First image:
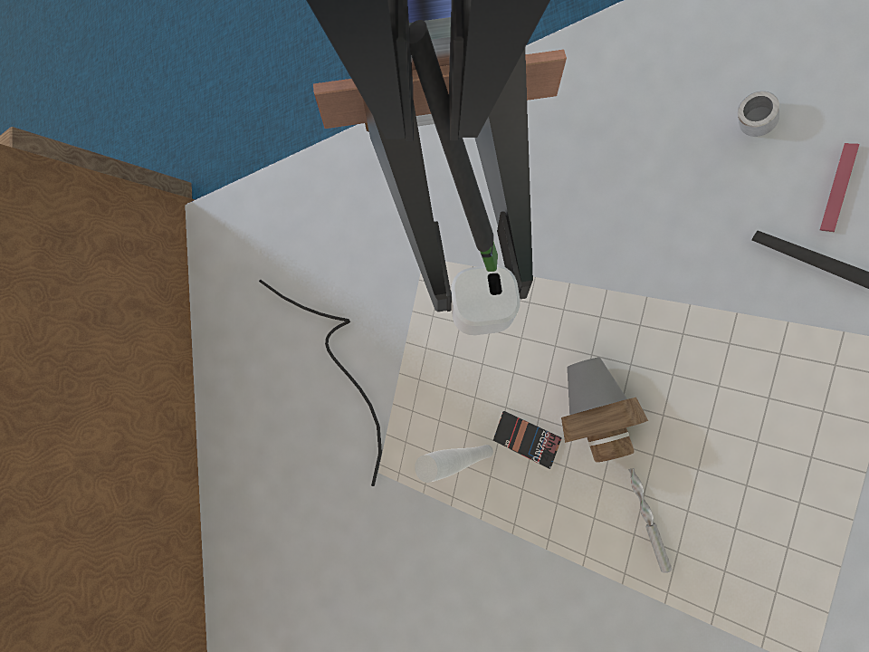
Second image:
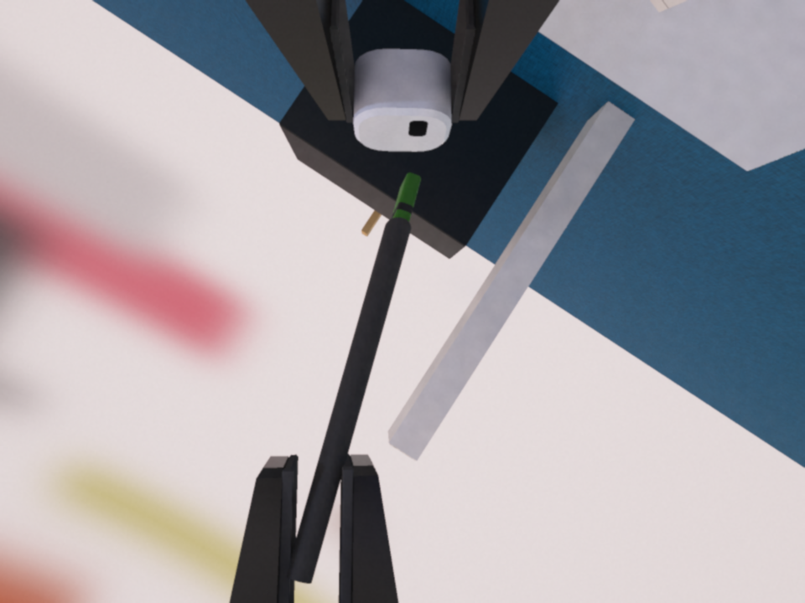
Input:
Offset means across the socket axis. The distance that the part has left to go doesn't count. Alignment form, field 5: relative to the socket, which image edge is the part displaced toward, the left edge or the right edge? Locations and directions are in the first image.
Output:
Left edge
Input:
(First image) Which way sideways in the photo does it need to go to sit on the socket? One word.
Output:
right
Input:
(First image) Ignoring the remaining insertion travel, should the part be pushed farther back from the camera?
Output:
No.
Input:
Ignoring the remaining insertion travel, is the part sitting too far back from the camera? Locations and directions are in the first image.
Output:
Yes.
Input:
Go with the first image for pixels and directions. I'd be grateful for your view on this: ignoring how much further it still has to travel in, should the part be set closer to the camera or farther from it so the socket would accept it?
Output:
closer
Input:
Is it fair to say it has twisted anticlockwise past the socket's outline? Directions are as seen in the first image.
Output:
No
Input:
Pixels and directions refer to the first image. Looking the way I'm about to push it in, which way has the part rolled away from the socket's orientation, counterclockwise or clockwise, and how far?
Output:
Clockwise, 12°.
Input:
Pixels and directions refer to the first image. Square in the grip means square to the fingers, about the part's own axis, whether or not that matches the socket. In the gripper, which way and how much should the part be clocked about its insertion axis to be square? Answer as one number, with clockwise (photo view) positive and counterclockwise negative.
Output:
-8°
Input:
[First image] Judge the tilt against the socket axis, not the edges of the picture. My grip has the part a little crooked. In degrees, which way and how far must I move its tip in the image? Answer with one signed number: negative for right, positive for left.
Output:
19°
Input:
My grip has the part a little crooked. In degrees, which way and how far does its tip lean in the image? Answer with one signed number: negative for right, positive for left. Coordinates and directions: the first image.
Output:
-19°
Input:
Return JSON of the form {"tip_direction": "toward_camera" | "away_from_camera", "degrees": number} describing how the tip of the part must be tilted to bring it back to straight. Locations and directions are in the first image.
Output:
{"tip_direction": "away_from_camera", "degrees": 10}
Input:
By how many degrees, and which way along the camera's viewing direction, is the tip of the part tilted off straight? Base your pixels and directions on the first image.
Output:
10° toward the camera
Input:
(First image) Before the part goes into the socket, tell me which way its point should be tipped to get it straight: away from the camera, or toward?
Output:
Away
